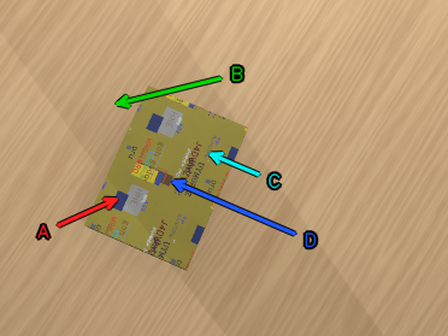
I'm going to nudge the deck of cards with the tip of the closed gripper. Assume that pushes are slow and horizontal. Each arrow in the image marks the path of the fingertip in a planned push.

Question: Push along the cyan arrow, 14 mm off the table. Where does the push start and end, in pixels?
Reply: From (258, 174) to (211, 154)

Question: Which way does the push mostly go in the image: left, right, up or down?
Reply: left

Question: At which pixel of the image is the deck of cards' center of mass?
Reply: (167, 178)

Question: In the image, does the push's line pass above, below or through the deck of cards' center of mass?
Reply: Above it

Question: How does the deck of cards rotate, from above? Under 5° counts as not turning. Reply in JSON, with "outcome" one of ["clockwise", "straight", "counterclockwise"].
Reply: {"outcome": "counterclockwise"}
